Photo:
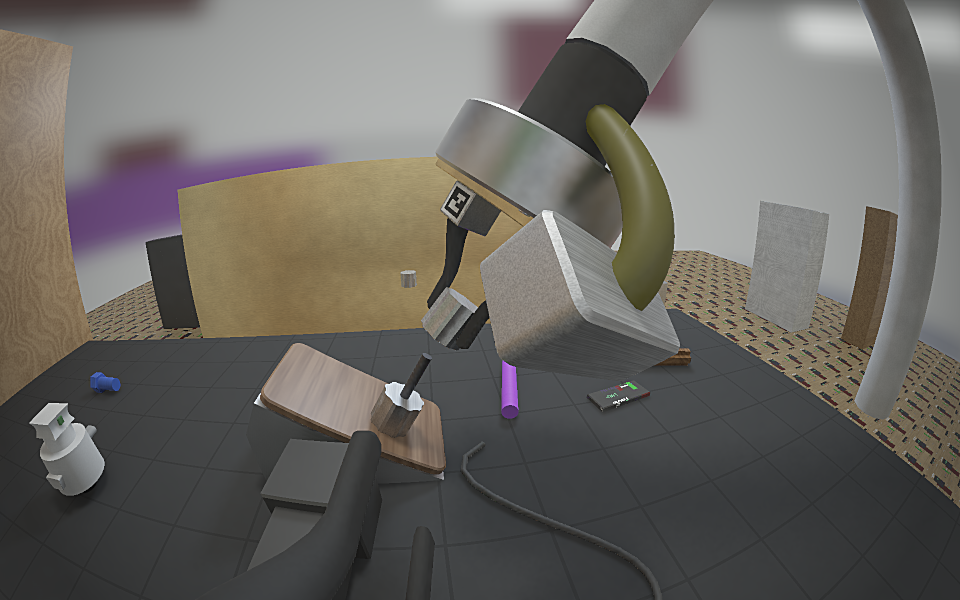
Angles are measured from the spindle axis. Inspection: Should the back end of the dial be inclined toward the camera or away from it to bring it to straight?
The back end should be inclined 4° toward the camera.
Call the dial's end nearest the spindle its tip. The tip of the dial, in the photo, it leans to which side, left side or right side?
left
